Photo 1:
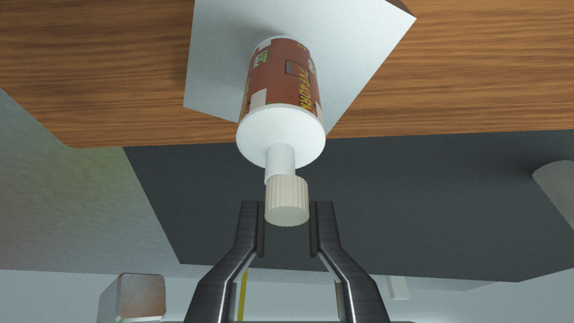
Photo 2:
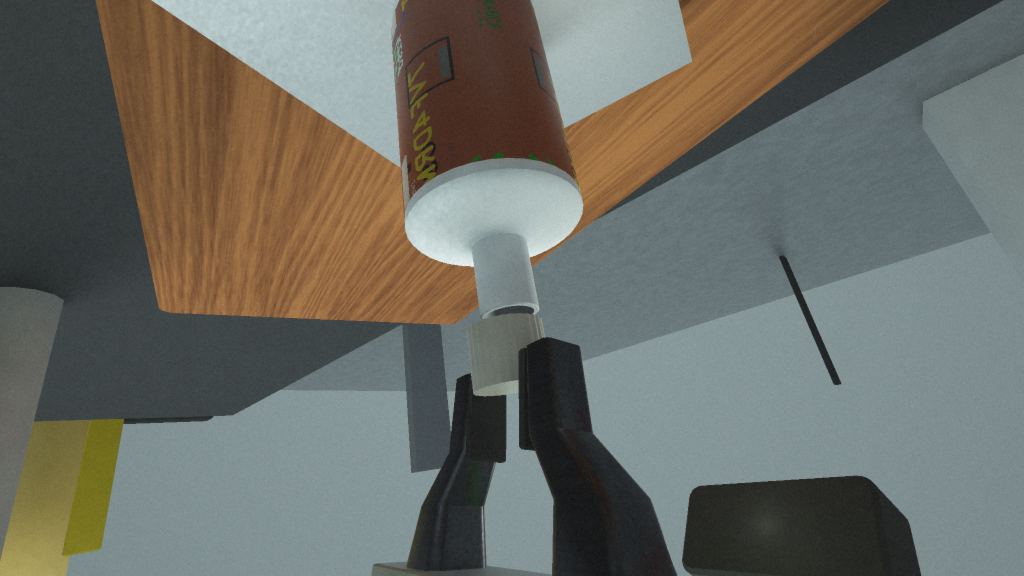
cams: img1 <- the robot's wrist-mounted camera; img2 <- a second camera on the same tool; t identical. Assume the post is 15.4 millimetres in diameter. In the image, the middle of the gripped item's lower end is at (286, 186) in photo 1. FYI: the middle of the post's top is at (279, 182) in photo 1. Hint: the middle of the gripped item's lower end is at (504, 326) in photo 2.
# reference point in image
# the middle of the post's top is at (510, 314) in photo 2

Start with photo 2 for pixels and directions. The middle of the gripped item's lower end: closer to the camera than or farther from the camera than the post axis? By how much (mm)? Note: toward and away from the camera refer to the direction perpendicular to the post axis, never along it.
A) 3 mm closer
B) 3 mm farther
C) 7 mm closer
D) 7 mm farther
B
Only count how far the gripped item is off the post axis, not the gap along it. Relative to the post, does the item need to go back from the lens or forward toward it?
Forward toward the lens, 3 mm.
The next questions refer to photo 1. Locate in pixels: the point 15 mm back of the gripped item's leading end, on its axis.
(286, 214)
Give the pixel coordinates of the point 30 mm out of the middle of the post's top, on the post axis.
(278, 243)
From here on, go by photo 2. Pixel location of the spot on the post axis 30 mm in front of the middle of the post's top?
(529, 434)
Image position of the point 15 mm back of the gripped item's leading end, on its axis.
(512, 383)
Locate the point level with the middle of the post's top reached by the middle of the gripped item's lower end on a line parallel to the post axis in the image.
(502, 318)
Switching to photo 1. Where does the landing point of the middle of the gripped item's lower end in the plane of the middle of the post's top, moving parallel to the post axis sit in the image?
(286, 182)
